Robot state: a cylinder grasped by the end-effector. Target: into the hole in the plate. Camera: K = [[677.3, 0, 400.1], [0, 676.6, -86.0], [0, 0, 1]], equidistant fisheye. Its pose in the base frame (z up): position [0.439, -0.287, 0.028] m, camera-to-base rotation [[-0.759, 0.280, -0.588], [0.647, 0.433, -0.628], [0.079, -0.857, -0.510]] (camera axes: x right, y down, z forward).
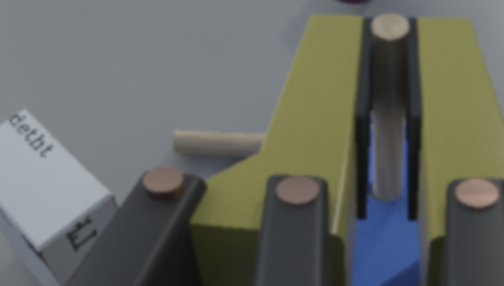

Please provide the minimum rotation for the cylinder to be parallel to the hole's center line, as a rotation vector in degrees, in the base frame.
[0, -5, 0]

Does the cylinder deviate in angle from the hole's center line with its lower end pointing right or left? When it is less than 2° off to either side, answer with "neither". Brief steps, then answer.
Lower end at (387, 189)
30 mm back along its center line: (388, 102)
If it were straight, that would be at (398, 95)
The difference has a component of 8.5 px left
At about 5.44 px/mm, that's 8.5 / 5.44 = 1.6 mm
Its upper end leans asin(1.6 / 30) = 3° that way, so its lower end points right
=> right

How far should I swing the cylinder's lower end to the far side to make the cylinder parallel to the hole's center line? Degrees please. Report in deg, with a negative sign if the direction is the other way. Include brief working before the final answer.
If it were straight, the cylinder would be seen about 36° from end-on
It's seen about 33° from end-on
Its upper end leans 36 - 33 = 3° to the near side, so its lower end points to the far side
=> -3

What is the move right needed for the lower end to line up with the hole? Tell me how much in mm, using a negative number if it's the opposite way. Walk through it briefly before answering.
Lower end at (387, 189), hole at (382, 190)
Gap along the axis ≈ 1.2 mm
Pushed straight in, it lands at (387, 192)
Its miss has a component of 5.1 px right
Scale that way ≈ 4.62 px/mm
Offset = 5.1 / 4.62 = 1.1 mm
=> -1.1

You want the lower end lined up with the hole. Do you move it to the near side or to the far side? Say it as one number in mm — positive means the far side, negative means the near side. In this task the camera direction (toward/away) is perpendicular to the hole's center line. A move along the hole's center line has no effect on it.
+0.6

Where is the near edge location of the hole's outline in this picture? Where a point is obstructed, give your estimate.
(381, 201)

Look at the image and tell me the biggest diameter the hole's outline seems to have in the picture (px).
29 px

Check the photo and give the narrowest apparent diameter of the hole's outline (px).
23 px

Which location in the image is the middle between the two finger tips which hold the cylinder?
(389, 65)

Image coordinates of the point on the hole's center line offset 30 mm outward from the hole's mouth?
(392, 97)

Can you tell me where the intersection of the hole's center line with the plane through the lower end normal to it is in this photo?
(382, 186)
